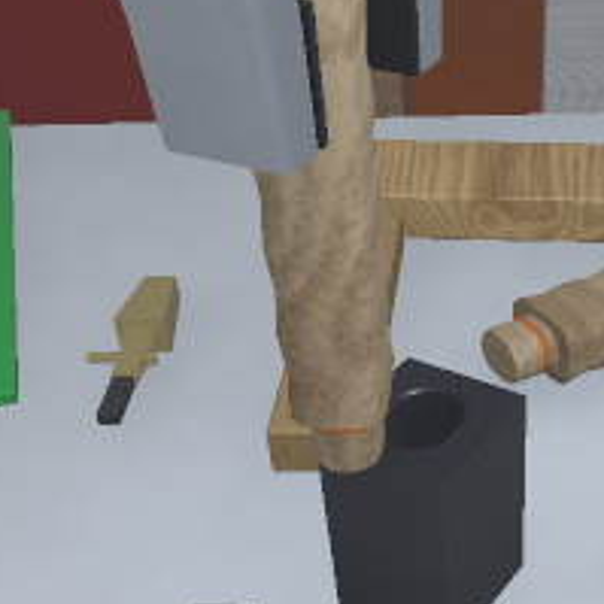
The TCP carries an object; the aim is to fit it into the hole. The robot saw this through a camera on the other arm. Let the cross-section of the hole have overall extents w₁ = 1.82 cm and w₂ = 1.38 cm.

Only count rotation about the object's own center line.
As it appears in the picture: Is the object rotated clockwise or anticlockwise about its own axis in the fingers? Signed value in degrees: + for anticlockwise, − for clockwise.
24
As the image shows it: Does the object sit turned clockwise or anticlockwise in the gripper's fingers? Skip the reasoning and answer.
anticlockwise
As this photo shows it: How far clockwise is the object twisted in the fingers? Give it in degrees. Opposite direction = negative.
-24
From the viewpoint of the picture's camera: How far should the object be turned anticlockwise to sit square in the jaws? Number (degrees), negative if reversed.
-24
